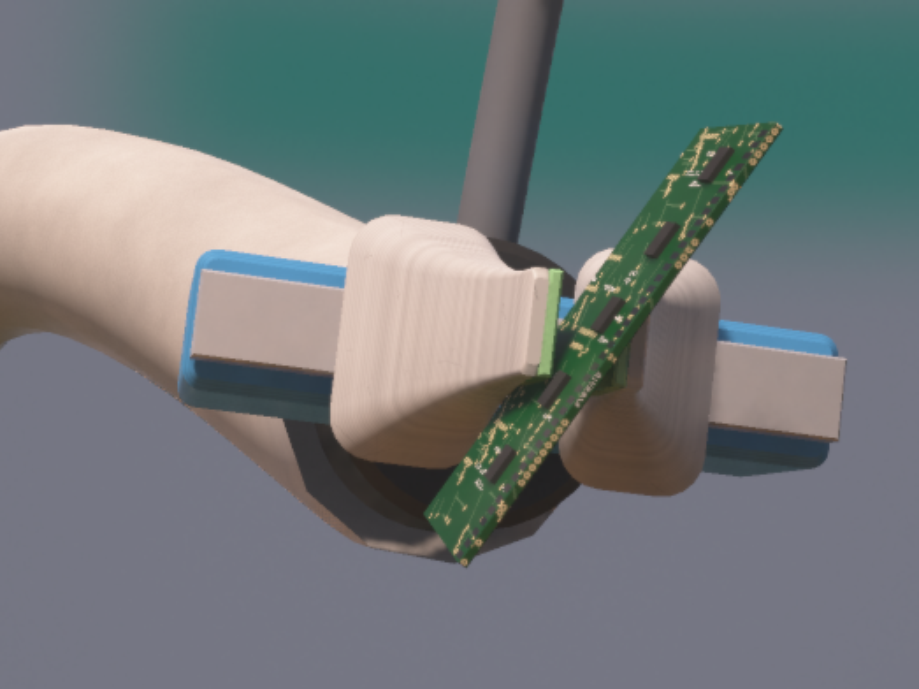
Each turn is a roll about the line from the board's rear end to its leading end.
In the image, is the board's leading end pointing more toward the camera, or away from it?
toward
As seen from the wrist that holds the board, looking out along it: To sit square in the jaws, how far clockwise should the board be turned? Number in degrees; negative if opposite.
28
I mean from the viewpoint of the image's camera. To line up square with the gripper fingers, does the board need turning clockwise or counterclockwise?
counterclockwise
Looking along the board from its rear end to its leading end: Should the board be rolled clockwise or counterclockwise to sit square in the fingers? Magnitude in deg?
clockwise, 28 deg
